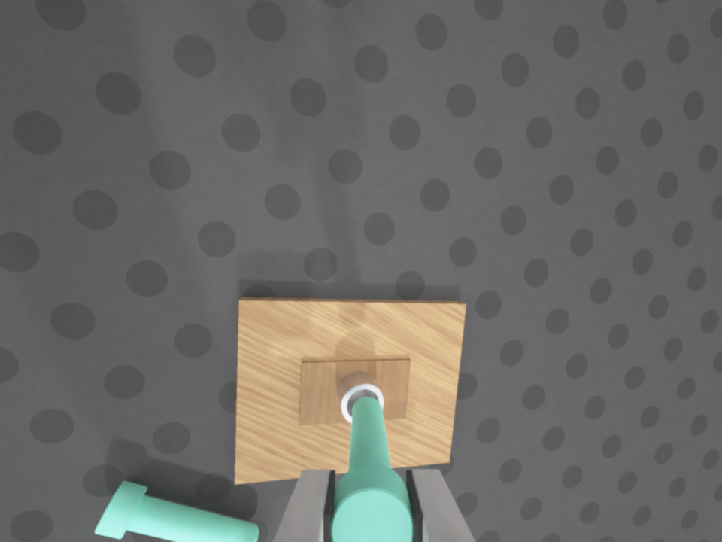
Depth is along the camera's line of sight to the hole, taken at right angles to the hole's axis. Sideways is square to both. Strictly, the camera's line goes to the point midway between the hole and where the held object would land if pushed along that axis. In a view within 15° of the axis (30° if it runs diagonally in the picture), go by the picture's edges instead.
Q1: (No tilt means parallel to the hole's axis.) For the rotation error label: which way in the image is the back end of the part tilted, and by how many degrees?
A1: Left, 9°

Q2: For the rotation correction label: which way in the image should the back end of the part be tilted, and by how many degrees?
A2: Right, 9°

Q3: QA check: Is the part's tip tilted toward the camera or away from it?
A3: The tip is tilted 12° away from the camera.

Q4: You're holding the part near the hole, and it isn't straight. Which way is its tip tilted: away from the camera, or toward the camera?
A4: away

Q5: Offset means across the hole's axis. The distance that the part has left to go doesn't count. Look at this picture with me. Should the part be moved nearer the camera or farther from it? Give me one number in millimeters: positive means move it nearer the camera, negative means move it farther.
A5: -3 mm

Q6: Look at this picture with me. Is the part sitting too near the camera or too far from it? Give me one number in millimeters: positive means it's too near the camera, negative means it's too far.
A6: +3 mm

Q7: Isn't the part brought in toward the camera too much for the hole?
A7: Yes
